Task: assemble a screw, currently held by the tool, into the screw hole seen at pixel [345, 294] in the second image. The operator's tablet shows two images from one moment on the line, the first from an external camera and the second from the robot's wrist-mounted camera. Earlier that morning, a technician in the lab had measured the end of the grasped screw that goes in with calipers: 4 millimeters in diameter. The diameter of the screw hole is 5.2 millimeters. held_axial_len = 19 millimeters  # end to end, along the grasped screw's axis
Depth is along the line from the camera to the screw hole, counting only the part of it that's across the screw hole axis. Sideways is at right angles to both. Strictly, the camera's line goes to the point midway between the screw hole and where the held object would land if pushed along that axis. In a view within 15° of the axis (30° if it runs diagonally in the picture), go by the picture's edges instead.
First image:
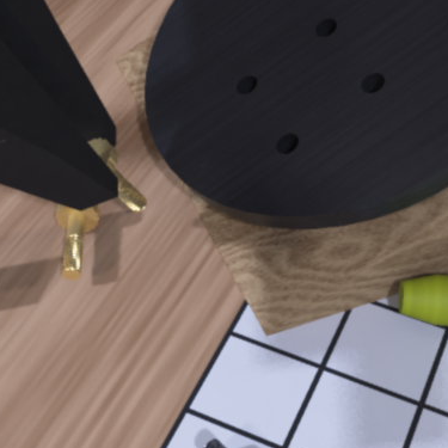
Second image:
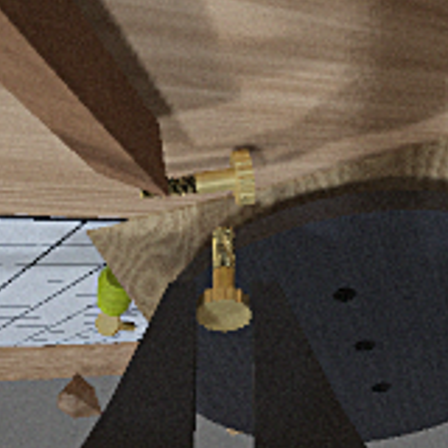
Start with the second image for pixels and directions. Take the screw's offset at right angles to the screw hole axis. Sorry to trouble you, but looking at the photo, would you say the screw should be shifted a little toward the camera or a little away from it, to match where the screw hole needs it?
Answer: away
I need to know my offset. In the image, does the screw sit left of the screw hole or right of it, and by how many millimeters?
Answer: Left of it, 23.2 mm
